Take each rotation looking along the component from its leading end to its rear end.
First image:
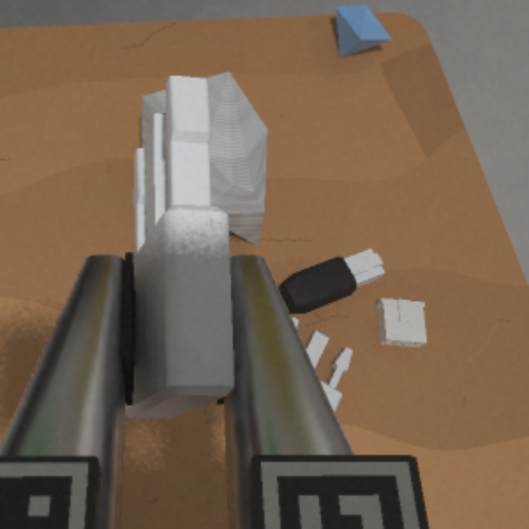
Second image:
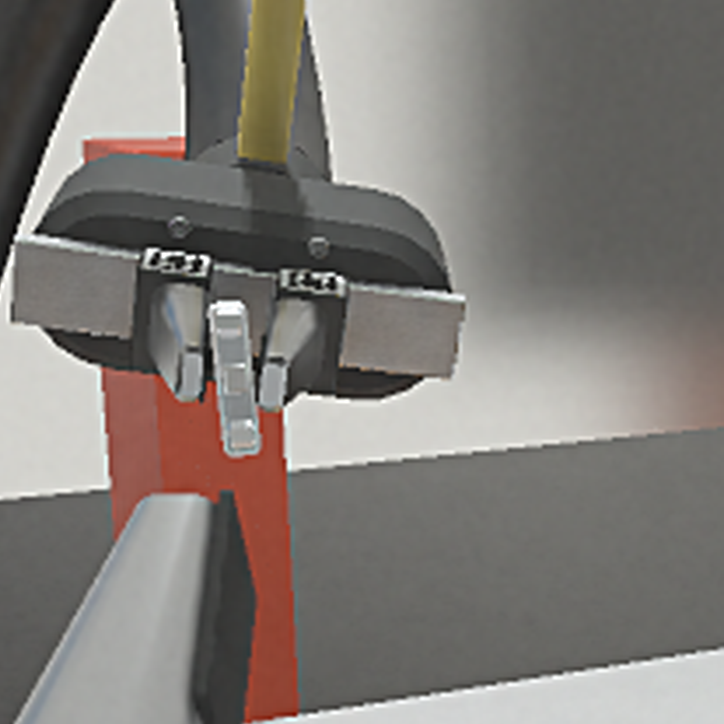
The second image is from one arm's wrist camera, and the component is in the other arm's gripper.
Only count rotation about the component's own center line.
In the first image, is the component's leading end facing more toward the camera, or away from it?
away
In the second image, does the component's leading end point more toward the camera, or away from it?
toward
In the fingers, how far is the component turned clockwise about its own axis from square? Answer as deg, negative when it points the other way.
-13
